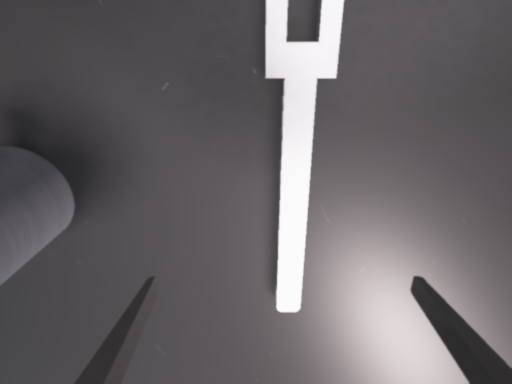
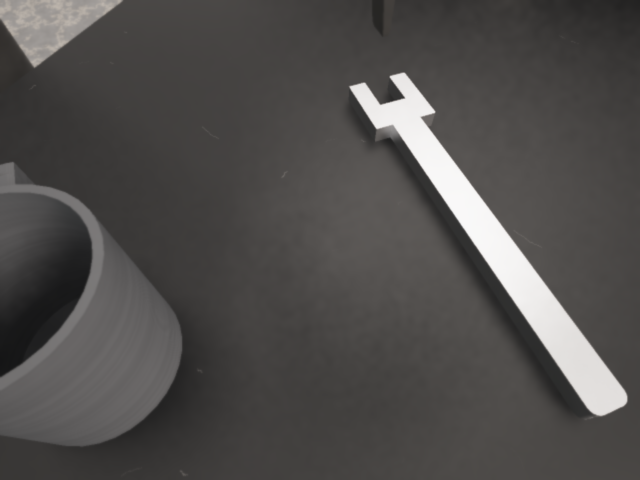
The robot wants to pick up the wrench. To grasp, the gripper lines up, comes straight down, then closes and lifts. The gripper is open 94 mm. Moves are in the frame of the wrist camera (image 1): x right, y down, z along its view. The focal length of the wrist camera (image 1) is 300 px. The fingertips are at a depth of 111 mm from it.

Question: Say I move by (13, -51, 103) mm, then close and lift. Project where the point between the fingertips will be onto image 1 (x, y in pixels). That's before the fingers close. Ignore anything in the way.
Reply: (288, 167)

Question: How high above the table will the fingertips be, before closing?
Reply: 8 mm

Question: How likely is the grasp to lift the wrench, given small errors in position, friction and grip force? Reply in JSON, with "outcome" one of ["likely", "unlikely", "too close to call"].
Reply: {"outcome": "likely"}
